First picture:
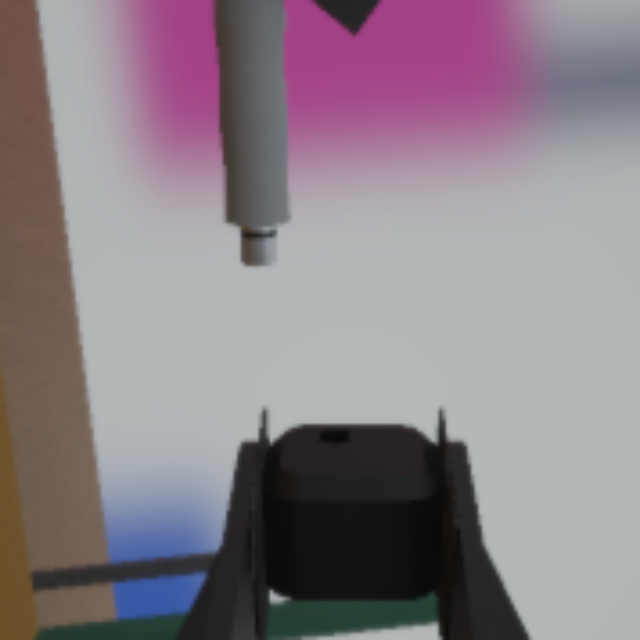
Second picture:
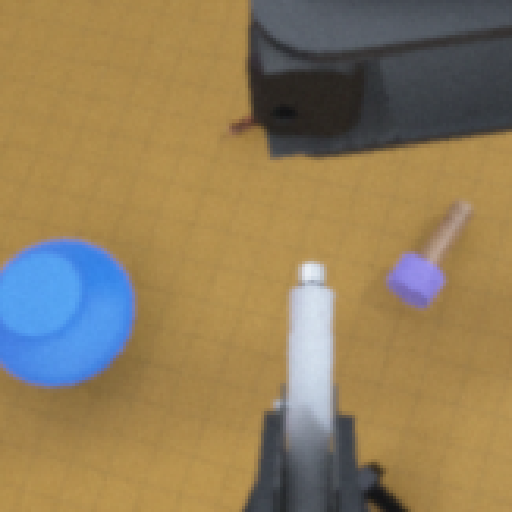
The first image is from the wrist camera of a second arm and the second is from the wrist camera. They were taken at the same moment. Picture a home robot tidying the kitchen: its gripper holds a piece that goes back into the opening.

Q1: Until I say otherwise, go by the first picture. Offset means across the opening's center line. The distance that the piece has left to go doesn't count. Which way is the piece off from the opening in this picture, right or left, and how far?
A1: Left, 9 mm
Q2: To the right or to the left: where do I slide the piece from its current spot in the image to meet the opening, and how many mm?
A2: To the right, 9 mm
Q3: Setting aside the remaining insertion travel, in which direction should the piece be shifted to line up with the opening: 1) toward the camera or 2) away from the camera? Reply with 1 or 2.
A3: 2
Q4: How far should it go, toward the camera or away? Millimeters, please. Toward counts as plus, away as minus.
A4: -5 mm
